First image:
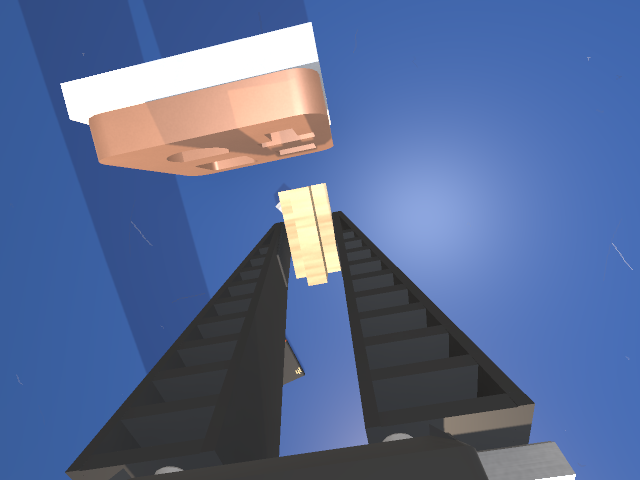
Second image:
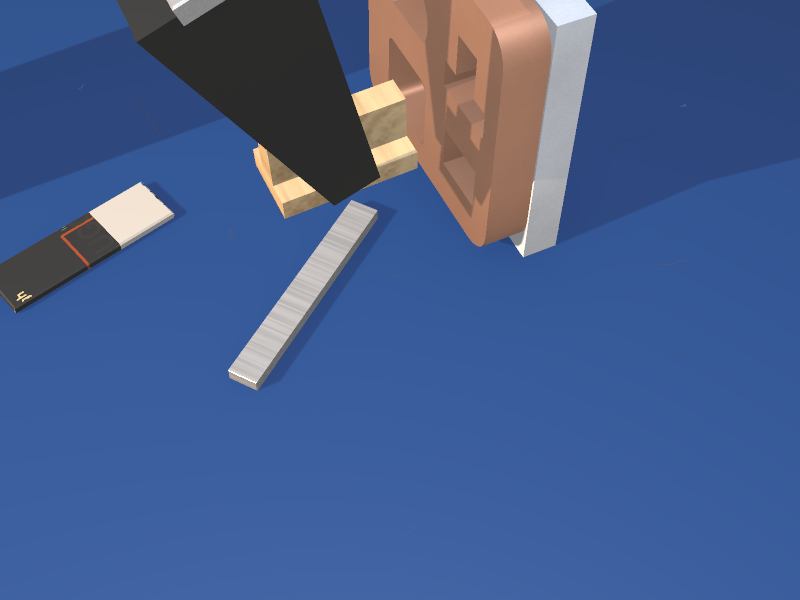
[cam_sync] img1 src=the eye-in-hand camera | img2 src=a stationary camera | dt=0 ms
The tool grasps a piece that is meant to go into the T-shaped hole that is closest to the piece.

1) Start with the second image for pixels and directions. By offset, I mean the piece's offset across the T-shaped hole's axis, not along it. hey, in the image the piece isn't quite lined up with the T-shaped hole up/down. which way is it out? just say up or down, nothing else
down
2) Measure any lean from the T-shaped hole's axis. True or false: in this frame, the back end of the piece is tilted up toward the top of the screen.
False
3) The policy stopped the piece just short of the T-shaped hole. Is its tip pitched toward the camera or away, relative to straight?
Its tip is pitched toward the camera.
